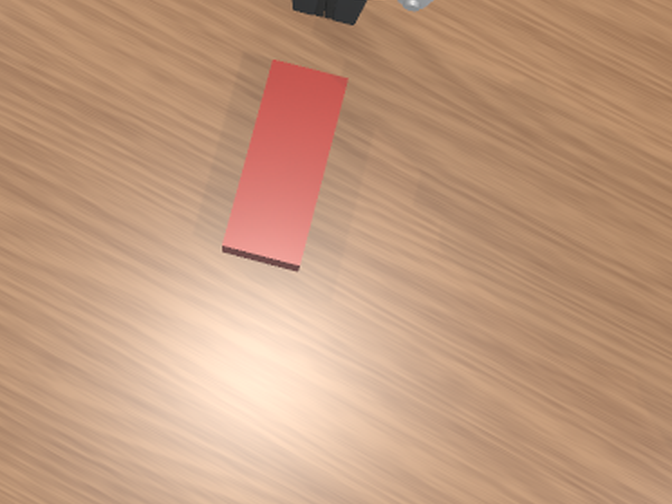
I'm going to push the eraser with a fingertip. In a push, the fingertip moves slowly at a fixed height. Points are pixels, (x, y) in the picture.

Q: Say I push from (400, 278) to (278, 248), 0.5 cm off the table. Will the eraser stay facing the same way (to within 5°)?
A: No
